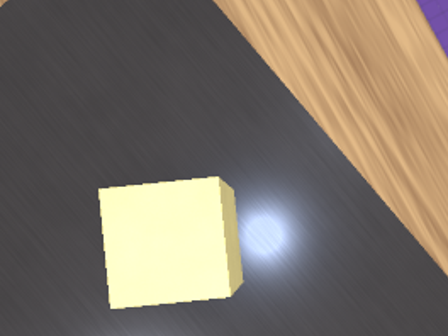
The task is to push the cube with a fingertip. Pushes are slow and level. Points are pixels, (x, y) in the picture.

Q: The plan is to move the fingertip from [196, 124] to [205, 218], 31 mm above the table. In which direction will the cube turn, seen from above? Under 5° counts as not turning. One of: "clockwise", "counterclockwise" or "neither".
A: clockwise
